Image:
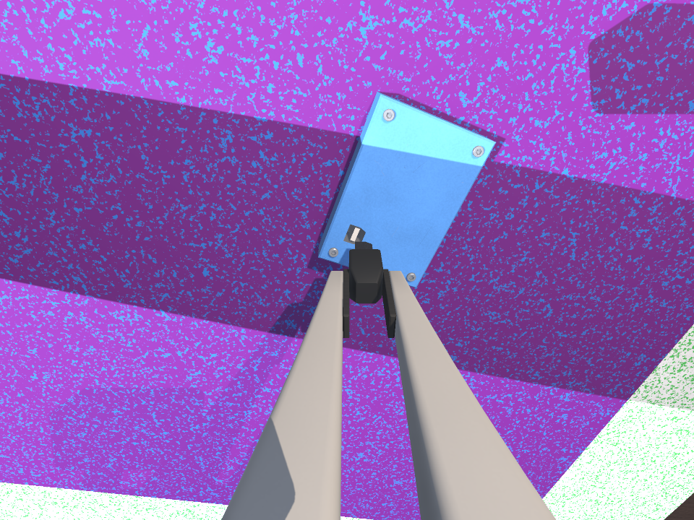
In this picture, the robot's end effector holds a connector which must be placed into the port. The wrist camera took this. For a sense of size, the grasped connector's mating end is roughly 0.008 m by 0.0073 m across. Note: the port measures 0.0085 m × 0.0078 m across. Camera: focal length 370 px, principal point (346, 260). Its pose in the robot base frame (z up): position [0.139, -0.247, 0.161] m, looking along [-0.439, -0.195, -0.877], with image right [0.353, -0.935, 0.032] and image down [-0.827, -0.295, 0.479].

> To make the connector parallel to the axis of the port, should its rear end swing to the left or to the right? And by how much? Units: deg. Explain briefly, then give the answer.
Tip at (363, 249)
30 mm back along its center line: (366, 290)
If it were straight, that would be at (369, 287)
The difference has a component of 3.2 px to the left
At about 2.8 px/mm, that's 3.2 / 2.8 = 1.1 mm
Its rear end leans asin(1.1 / 30) = 2° that way, so its tip points to the right
Answer: 2 degrees right

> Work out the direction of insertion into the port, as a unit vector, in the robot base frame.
[0.00, 0.00, -1.00]

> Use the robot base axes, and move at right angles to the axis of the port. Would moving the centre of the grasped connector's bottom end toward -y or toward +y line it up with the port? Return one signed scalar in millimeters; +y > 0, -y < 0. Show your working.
Move to the right ≈ -2.7 mm, along [0.48, -0.88, 0.00]
Move further from the camera ≈ -4.0 mm, along [-0.88, -0.48, 0.00]
y: -2.7 × -0.88 + -4.0 × -0.48 = 4.3 mm
Answer: 4.3

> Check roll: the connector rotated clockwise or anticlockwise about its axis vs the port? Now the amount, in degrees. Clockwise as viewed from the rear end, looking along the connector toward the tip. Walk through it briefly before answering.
Across its tip, its midline runs from (354, 249) to (371, 249)
Matched to the port, that would run from (355, 246) to (371, 252)
So it's rolled about 21° anticlockwise
Answer: 21 degrees anticlockwise

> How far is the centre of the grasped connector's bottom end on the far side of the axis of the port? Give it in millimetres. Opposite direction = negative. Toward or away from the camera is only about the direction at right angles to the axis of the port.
4.0

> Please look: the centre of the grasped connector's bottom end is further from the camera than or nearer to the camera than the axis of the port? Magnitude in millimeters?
4.0 mm further

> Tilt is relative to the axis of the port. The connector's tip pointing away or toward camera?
toward

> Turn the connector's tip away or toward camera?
away

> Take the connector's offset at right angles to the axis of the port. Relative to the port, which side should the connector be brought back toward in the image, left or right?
Left
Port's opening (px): (355, 235)
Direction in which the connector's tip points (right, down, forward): [0.00, -0.52, 0.85]
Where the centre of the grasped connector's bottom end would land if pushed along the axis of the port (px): (362, 242)
